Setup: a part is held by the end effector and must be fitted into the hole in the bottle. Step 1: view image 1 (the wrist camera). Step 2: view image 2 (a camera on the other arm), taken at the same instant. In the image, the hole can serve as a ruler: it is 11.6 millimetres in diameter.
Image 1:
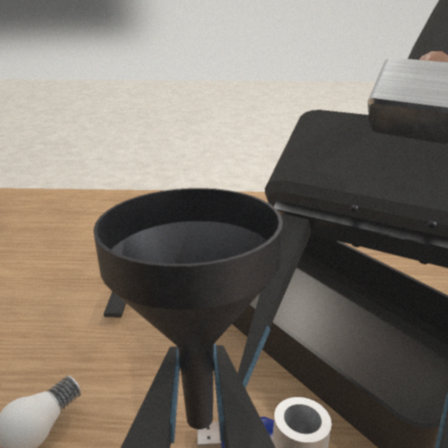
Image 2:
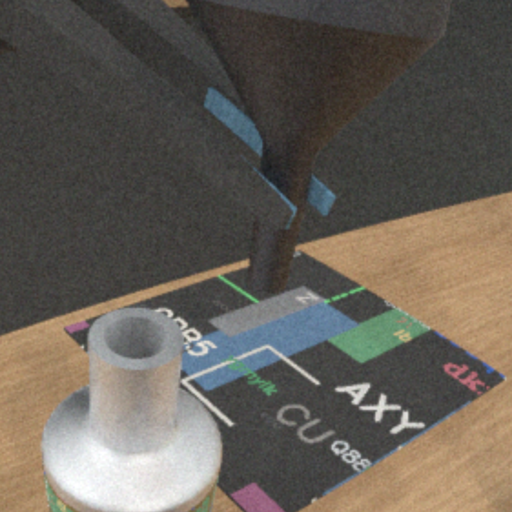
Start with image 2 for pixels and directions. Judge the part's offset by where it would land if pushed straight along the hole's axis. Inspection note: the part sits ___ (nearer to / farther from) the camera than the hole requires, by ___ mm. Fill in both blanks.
Farther from, 21.3 mm

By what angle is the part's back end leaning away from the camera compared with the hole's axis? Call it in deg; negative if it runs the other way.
3

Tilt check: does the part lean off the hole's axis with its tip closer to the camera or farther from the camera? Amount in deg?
3 degrees closer
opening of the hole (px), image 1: (302,418)
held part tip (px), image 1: (199,418)
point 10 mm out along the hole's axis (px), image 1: (305,393)
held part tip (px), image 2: (266,282)
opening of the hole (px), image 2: (136,336)
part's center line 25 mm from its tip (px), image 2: (286,168)
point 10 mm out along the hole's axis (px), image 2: (138,291)
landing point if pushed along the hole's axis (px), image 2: (265,285)
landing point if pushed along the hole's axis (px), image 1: (199,420)
